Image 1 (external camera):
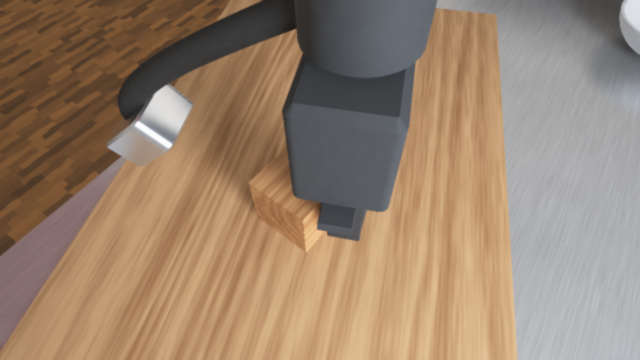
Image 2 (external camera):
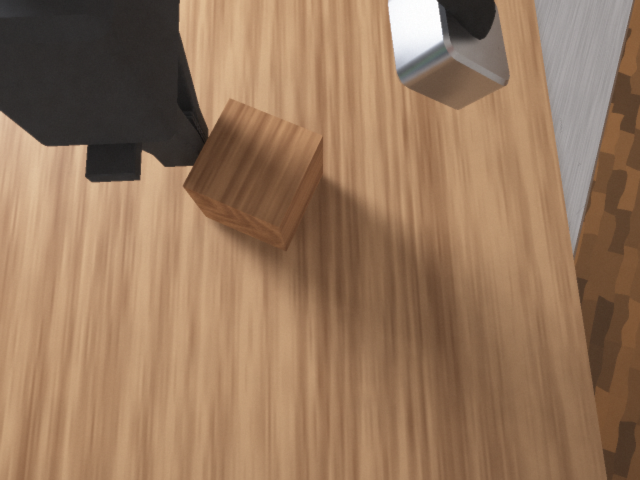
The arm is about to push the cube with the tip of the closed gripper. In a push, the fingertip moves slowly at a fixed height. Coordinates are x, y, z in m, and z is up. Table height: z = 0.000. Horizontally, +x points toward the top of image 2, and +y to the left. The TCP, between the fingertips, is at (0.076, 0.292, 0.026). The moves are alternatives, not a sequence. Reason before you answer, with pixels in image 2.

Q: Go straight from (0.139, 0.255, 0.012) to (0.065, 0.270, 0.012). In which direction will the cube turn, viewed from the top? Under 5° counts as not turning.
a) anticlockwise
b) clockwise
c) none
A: Center of mass: (259, 179)
Path: (265, 57) to (231, 179)
Looking along the push, its line passes 0.017 m right of the center of mass.
Pushing on the right turns it counterclockwise.
Answer: a

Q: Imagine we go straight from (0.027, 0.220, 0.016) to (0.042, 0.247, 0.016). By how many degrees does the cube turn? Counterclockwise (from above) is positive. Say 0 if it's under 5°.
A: Center of mass: (259, 179)
Path: (326, 245) to (273, 217)
Looking along the push, its line passes 0.013 m left of the center of mass.
Pushing on the left turns it clockwise.
Answer: -16
